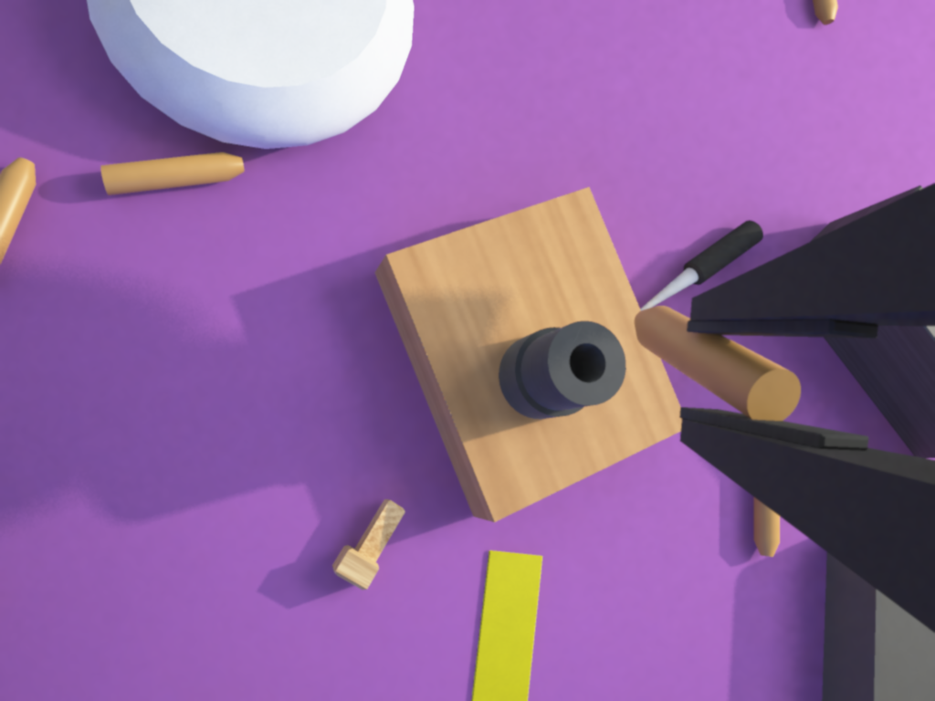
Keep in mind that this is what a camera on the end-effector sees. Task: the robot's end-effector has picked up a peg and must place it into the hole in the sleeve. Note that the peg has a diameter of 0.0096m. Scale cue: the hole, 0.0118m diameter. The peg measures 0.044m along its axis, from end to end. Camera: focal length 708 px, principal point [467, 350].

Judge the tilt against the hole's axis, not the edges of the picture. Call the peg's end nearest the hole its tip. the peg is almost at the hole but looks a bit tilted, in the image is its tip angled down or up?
its tip is angled up.
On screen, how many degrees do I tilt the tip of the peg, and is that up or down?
25°, down
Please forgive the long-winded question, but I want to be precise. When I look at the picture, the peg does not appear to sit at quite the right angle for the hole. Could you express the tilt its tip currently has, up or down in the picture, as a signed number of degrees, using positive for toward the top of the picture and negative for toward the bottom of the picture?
+25°
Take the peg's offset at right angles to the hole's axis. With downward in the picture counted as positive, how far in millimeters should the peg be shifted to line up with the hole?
+6 mm
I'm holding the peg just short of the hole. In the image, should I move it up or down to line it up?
down
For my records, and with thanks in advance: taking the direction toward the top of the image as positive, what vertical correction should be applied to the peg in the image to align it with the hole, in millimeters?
-6 mm
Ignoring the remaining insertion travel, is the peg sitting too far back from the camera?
No.
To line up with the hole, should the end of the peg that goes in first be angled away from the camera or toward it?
toward
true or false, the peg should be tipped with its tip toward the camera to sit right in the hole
true
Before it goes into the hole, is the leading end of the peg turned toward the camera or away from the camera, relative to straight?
away
